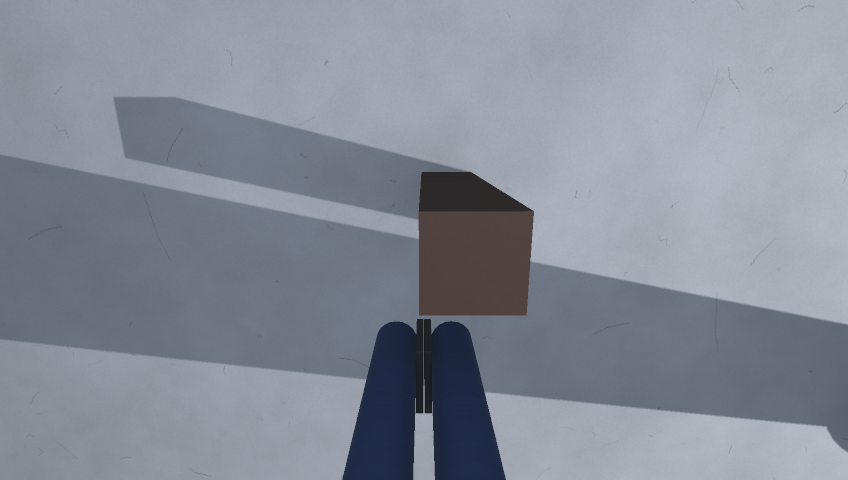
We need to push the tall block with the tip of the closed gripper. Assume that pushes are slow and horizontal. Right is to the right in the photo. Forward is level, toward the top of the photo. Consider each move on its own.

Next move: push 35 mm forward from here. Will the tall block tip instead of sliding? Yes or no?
Yes

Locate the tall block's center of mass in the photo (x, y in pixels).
[454, 217]

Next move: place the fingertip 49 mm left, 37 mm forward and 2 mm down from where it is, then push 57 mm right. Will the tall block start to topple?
Yes.
